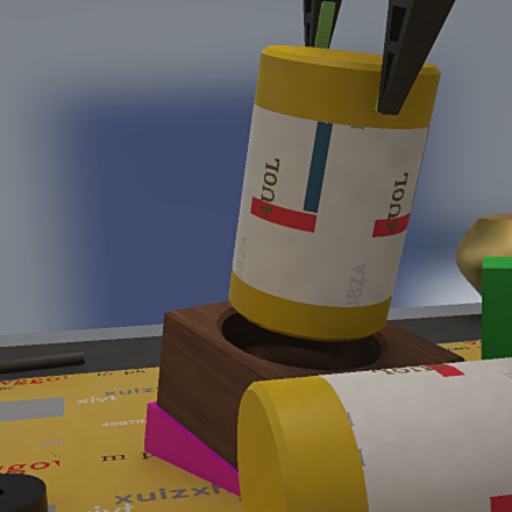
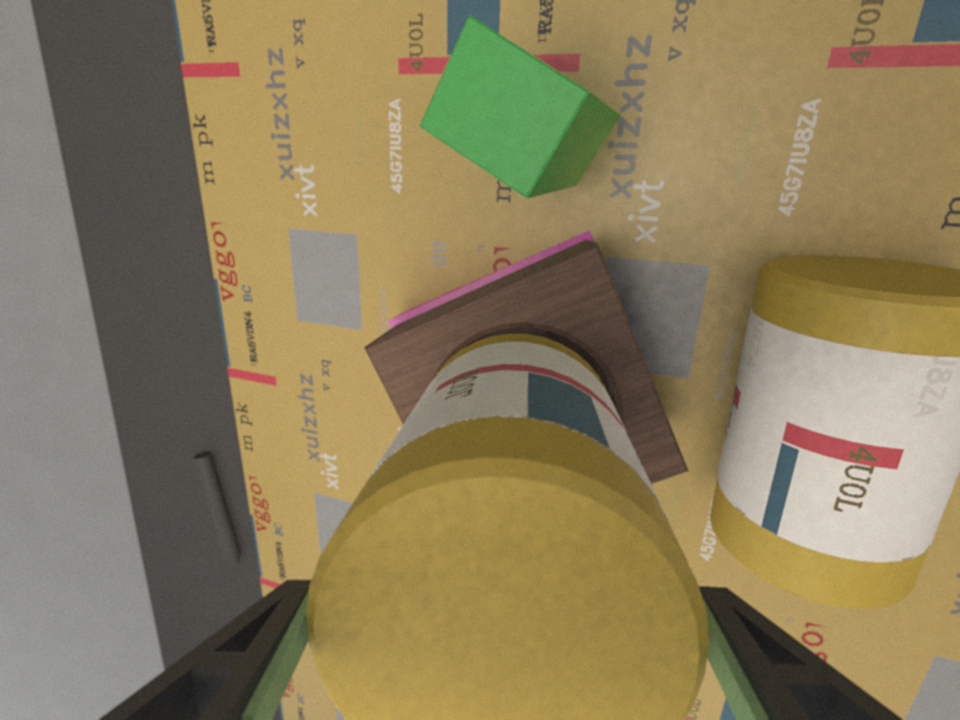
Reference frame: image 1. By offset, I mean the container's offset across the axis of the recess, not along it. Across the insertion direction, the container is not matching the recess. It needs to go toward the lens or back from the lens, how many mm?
Toward the lens, 2.1 mm.

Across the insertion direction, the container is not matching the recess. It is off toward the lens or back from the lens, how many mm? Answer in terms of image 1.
Back from the lens, 2.1 mm.
